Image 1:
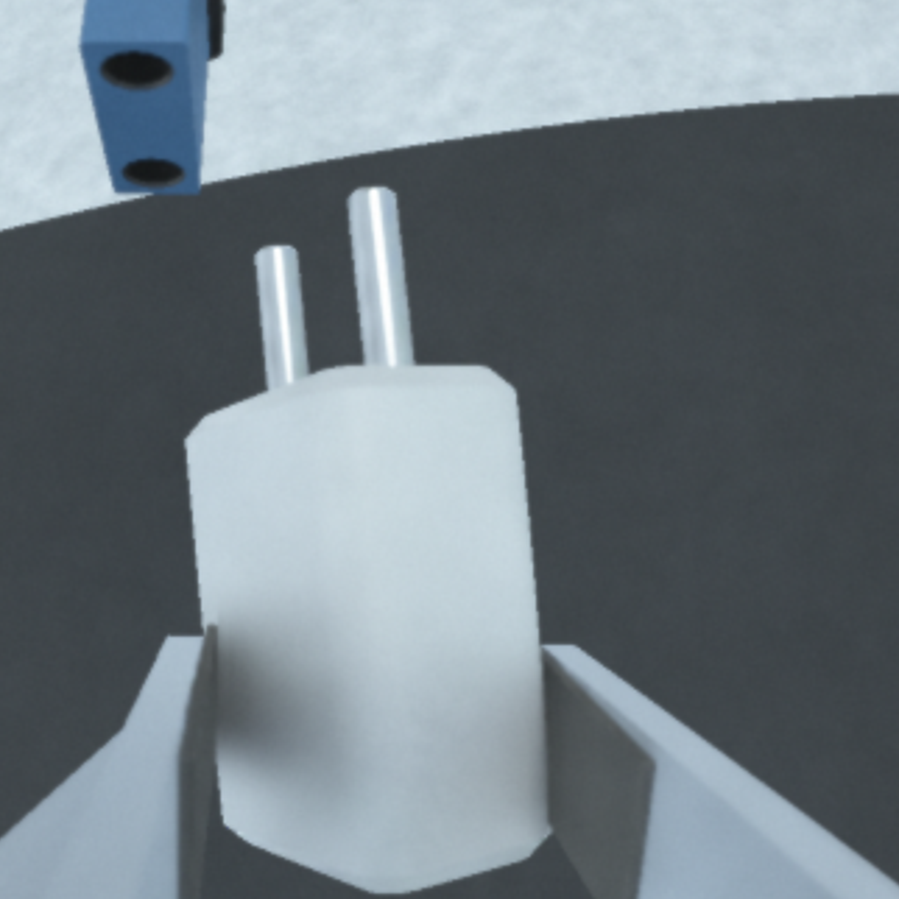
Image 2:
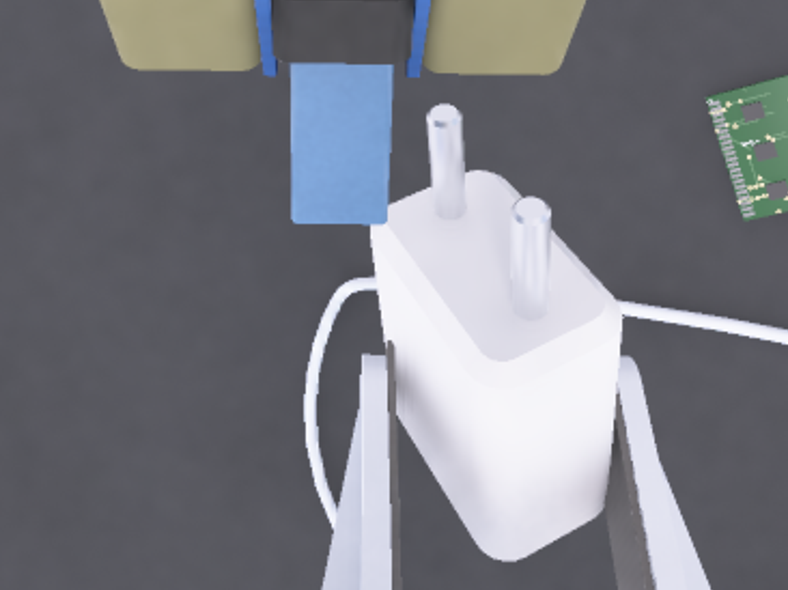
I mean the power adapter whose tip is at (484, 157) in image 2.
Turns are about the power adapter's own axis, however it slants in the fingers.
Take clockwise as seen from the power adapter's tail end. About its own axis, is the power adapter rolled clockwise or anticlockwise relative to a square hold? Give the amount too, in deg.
clockwise, 26 degrees

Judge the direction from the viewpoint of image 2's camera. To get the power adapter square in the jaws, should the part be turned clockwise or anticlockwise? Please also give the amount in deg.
clockwise, 26 degrees

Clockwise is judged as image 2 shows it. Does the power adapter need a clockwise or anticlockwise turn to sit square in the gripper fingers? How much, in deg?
clockwise, 26 degrees

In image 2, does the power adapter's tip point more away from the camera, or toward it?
toward
